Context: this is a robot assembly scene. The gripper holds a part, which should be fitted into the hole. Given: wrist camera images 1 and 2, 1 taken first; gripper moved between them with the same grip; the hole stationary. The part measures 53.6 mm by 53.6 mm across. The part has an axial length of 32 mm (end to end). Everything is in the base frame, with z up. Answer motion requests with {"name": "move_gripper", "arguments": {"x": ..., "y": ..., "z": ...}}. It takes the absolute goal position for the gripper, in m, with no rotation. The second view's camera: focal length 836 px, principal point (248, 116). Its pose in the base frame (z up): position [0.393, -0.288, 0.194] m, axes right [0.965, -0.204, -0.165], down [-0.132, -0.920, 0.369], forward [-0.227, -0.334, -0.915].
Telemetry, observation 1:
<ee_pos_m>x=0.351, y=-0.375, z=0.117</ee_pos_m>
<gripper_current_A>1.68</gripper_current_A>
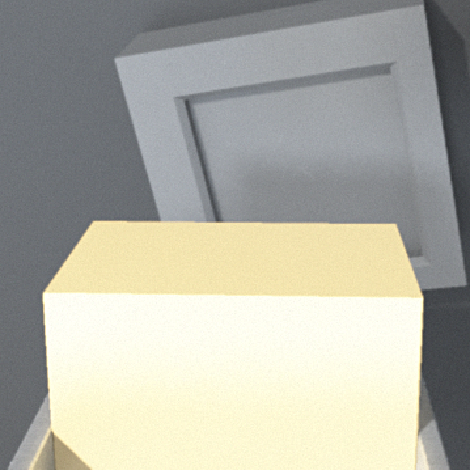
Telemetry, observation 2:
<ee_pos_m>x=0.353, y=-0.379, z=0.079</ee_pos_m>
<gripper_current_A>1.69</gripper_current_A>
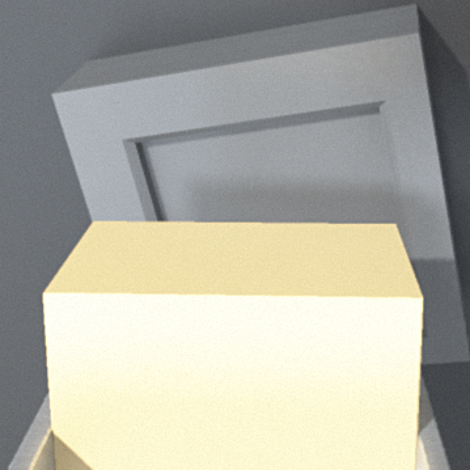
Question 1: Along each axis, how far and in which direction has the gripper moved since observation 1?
x=0.002, y=-0.004, z=-0.038

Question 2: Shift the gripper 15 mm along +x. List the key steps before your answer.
Now at x=0.353, y=-0.379, z=0.079
Move by x=0.015, y=0.000, z=0.000
x: 0.353 + 0.015 = 0.368
y: -0.379 + 0.000 = -0.379
z: 0.079 + 0.000 = 0.079
Answer: {"name": "move_gripper", "arguments": {"x": 0.368, "y": -0.379, "z": 0.079}}

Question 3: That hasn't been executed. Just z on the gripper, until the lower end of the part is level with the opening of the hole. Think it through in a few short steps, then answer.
Now at x=0.353, y=-0.379, z=0.079
Move by x=0.000, y=0.000, z=-0.045
x: 0.353 + 0.000 = 0.353
y: -0.379 + 0.000 = -0.379
z: 0.079 - 0.045 = 0.034
Answer: {"name": "move_gripper", "arguments": {"x": 0.353, "y": -0.379, "z": 0.034}}
